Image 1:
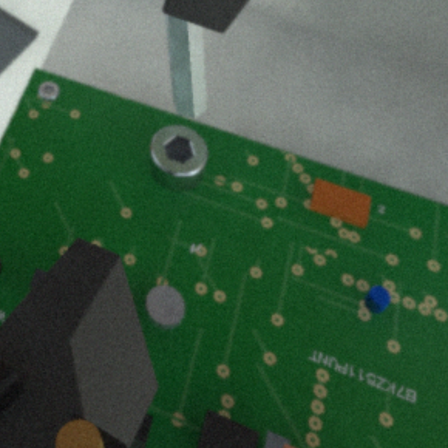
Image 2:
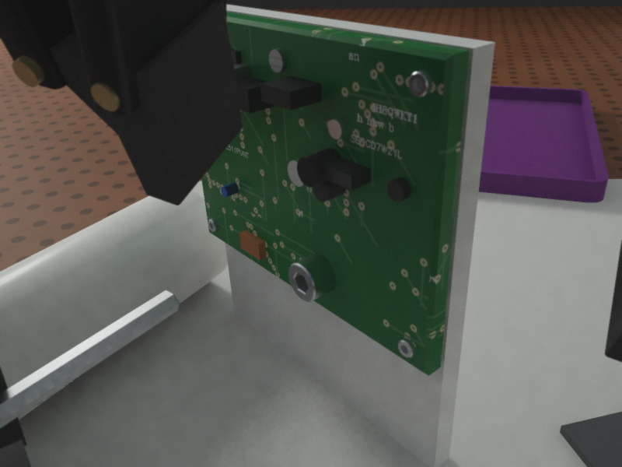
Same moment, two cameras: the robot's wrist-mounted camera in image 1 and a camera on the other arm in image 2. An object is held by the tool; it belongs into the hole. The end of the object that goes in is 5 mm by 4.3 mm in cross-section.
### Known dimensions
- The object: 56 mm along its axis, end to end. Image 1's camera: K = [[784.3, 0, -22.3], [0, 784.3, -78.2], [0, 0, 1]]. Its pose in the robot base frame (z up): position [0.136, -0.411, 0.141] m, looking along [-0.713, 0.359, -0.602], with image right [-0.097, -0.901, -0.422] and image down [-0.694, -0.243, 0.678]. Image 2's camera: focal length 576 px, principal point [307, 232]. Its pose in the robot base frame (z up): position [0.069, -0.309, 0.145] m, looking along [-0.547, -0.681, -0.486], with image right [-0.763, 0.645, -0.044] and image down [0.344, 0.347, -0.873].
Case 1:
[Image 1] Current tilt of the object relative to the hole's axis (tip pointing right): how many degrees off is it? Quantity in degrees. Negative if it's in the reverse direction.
9
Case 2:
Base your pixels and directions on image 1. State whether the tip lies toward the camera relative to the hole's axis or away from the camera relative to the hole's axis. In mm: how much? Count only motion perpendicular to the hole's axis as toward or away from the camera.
10.6 mm toward
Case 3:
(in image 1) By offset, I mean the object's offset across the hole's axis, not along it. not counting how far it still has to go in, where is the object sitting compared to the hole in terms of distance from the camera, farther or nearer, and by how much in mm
nearer, 10.6 mm
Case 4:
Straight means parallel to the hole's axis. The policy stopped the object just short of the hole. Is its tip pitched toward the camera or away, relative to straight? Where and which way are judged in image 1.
Its tip is pitched toward the camera.
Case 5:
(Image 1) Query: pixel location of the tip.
[190, 106]
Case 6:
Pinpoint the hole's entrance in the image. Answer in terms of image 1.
[179, 149]
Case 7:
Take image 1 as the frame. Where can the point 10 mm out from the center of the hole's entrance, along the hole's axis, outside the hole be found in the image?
[184, 122]
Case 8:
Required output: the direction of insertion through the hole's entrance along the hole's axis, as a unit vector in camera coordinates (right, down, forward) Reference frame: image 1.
[0.10, 0.69, 0.71]
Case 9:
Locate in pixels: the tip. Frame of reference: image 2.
[172, 299]
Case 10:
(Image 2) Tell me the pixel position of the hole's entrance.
[300, 283]
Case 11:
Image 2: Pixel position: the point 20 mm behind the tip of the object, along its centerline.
[88, 354]
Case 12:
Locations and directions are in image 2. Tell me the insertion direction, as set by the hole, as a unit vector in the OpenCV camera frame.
[0.76, -0.34, 0.55]
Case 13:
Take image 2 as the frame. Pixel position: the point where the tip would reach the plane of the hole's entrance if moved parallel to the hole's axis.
[294, 244]
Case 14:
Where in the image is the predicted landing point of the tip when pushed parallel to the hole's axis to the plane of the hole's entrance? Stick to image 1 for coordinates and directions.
[172, 202]
